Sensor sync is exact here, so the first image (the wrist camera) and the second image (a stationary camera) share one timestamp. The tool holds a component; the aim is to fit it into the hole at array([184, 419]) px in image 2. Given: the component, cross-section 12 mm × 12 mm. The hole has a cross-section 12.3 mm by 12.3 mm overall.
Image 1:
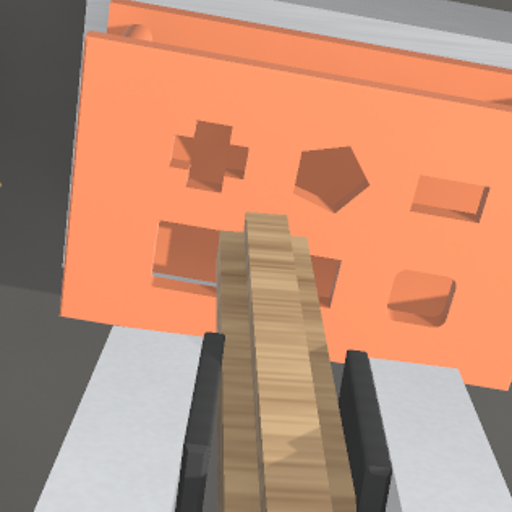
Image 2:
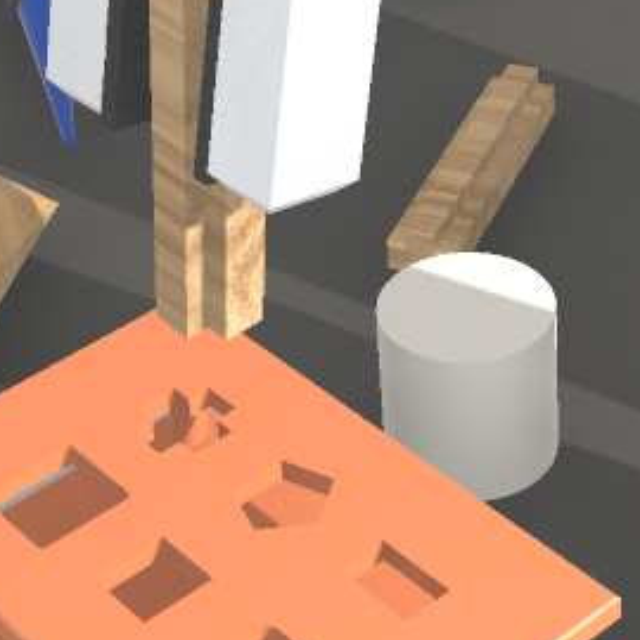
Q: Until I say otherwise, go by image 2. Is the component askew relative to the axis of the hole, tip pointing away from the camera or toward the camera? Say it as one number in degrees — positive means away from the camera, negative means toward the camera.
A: 4
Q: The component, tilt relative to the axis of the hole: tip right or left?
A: left
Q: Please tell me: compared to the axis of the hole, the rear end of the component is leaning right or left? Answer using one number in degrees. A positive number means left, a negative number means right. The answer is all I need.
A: -4
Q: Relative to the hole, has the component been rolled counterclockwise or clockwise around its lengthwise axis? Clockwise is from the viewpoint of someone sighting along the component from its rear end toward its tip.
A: counterclockwise
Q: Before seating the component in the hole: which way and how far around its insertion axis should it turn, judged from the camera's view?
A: clockwise 3°
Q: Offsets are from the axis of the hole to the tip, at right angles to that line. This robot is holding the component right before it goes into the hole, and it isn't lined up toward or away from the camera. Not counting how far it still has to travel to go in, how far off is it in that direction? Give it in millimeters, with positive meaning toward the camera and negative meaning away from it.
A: +8.9 mm
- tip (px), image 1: (261, 249)
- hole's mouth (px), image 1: (208, 157)
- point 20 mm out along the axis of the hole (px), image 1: (193, 218)
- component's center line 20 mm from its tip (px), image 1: (269, 335)
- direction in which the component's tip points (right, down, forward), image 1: [-0.07, -0.41, 0.91]
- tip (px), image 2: (210, 308)
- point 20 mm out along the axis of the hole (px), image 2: (168, 293)
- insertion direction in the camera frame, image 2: [0.06, 0.86, 0.50]
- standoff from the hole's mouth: 23.6 mm
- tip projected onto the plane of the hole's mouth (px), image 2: (227, 461)
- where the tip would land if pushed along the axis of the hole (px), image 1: (269, 173)
